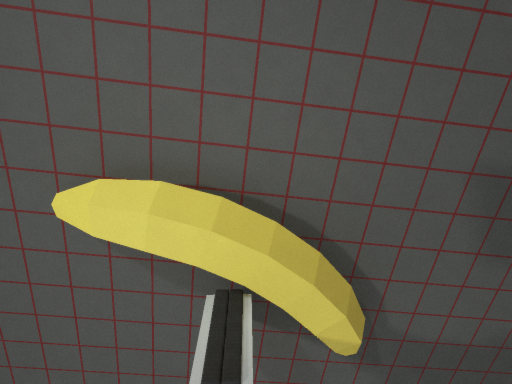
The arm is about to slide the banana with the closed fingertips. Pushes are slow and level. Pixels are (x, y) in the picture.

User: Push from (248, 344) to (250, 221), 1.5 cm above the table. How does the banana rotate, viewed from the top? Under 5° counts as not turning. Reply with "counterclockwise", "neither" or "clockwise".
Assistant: counterclockwise
